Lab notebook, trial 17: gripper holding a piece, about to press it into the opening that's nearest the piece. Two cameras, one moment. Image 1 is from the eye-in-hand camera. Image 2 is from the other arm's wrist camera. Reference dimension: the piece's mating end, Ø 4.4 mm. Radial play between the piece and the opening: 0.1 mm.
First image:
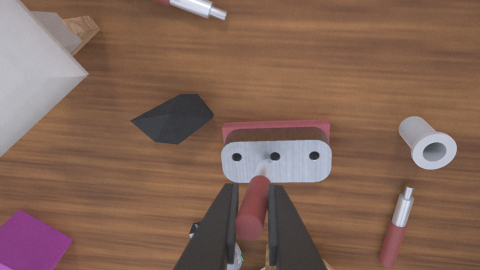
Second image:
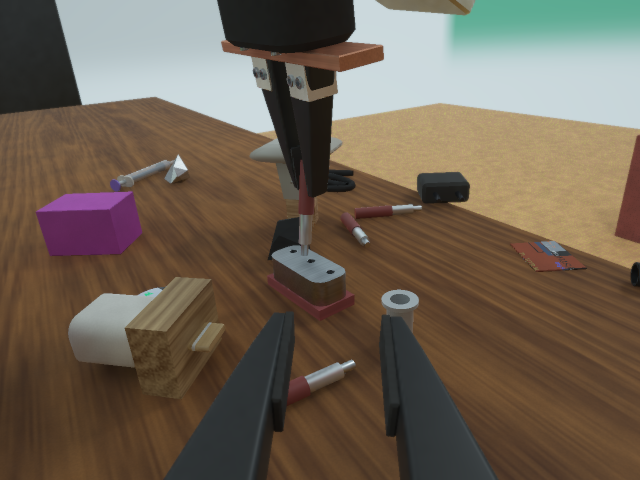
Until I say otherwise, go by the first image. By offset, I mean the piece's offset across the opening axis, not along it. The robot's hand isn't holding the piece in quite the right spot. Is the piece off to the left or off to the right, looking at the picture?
It's off to the left.
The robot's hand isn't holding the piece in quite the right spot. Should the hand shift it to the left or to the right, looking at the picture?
It should shift it to the right.
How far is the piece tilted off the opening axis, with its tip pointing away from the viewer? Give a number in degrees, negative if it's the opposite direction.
10
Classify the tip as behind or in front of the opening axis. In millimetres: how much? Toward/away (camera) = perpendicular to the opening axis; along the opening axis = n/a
Behind, 2.1 mm
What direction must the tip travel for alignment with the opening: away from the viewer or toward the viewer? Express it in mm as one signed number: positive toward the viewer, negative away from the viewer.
2.1
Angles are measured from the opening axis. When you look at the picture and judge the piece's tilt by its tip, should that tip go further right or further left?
The tip should go further left.
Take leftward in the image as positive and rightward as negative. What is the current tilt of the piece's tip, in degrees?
-4°
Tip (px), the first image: (266, 163)
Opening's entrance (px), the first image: (275, 156)
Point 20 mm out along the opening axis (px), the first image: (274, 180)
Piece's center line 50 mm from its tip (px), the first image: (250, 218)
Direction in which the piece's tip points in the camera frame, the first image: [0.18, -0.26, 0.95]
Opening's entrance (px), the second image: (310, 260)
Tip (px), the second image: (304, 255)
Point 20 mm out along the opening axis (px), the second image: (308, 229)
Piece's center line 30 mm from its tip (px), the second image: (306, 204)
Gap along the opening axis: 3.1 mm
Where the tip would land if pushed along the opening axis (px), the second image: (304, 259)
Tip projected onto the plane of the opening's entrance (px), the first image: (267, 160)
